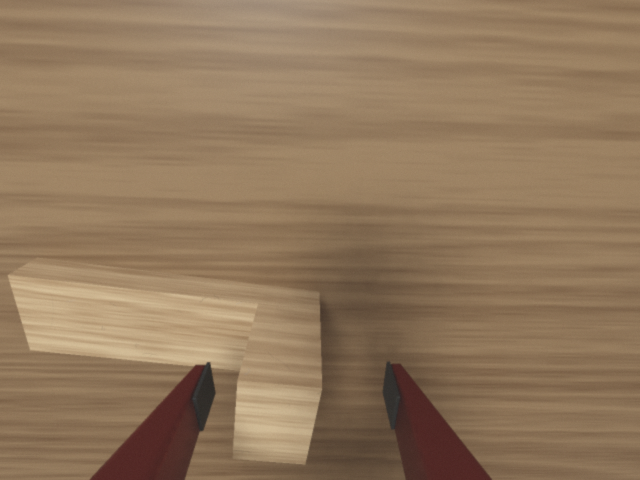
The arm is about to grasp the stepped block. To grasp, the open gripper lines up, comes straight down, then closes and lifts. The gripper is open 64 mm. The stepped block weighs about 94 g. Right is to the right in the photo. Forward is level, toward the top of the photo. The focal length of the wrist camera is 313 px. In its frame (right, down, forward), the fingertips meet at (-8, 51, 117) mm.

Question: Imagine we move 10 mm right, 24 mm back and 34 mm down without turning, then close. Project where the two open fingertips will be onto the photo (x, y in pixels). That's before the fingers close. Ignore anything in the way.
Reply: (260, 355) and (386, 354)

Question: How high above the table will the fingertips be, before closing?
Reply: 18 mm

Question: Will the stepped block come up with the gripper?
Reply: No.

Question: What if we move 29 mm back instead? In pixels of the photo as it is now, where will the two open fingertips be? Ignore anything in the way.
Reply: (223, 429) and (378, 427)

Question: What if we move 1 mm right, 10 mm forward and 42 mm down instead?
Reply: (237, 290) and (369, 291)

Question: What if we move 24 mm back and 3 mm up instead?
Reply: (220, 427) and (380, 426)
